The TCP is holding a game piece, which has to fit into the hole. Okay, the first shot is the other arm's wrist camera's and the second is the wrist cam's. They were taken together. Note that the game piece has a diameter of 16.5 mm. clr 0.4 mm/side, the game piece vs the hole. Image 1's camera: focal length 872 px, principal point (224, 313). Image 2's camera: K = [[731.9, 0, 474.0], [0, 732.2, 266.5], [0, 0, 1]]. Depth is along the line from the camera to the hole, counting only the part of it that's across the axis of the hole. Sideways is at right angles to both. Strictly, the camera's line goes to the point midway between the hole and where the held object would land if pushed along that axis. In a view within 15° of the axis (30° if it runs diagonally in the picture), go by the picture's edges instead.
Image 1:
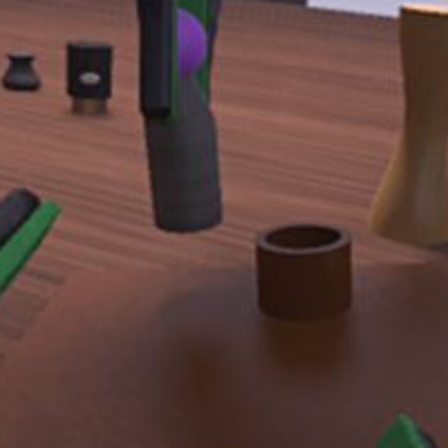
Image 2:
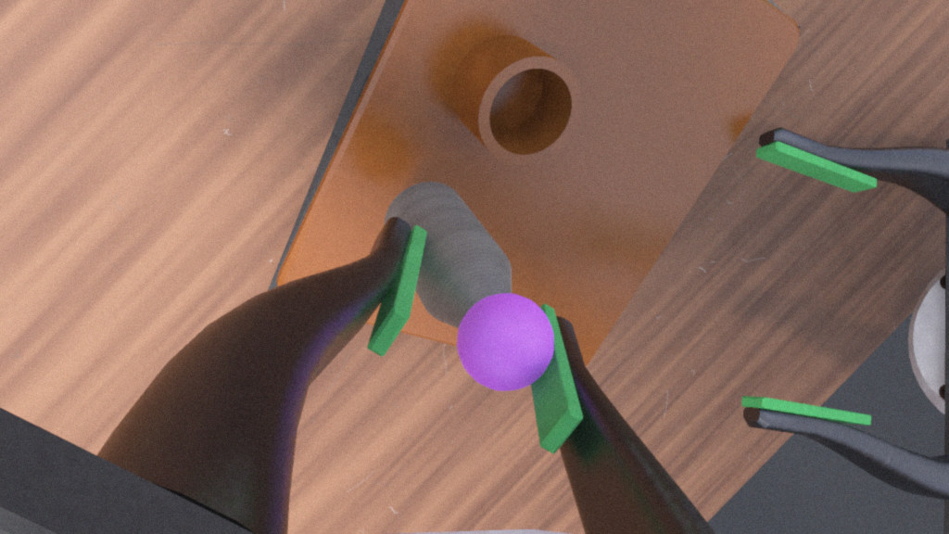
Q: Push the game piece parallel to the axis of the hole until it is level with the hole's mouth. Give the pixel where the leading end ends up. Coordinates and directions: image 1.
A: (189, 226)

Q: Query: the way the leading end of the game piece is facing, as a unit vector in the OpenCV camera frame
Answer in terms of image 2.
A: [-0.36, -0.51, 0.78]

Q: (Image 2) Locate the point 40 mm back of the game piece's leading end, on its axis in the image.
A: (503, 338)

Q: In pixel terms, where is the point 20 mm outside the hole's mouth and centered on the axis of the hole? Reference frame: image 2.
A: (578, 151)

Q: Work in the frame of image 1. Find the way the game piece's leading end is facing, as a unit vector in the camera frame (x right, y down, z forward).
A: [0.07, 0.91, 0.41]

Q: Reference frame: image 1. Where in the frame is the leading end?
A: (188, 222)

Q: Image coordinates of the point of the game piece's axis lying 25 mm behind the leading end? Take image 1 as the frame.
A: (179, 117)

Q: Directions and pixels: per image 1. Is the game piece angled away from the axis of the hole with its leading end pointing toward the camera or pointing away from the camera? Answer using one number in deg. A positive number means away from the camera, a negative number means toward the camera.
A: 1

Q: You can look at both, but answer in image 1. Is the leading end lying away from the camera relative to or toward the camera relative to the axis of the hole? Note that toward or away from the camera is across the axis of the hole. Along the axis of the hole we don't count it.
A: away

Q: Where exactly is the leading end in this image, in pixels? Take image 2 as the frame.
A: (424, 219)

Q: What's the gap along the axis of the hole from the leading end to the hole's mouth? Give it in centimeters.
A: 0.1 cm

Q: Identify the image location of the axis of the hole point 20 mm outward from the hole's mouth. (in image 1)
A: (300, 148)

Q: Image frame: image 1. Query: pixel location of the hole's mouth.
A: (302, 236)

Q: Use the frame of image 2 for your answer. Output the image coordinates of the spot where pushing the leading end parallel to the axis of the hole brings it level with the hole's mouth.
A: (422, 217)

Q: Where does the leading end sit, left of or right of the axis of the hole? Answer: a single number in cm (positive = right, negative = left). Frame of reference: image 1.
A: -2.6

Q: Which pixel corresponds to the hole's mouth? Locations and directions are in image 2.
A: (531, 112)

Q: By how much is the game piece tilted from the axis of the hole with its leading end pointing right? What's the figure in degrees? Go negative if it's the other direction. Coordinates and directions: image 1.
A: 0

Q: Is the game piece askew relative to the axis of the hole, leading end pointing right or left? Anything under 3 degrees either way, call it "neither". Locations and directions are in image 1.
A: neither

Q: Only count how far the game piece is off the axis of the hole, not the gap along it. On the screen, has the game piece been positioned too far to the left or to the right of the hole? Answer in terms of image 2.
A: It has been positioned too far to the left.

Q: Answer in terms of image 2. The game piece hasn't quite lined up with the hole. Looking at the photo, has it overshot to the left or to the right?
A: It has overshot to the left.
